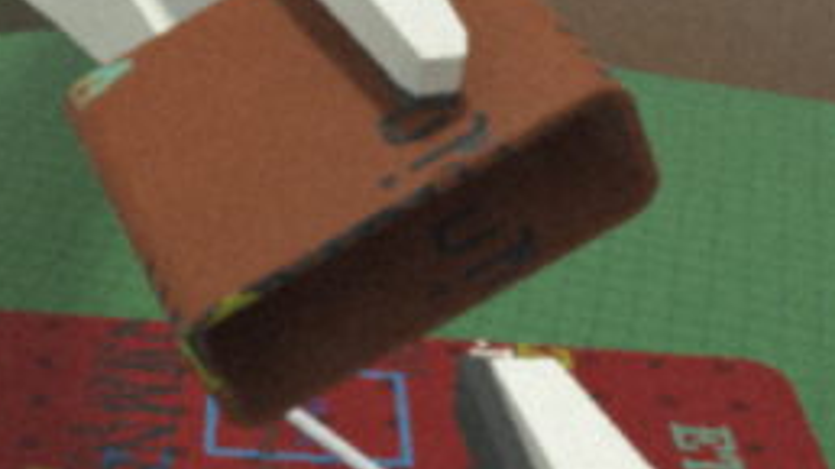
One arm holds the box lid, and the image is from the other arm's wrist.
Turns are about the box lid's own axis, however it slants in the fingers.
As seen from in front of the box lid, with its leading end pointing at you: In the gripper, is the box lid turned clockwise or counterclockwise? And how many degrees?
counterclockwise, 29.4°
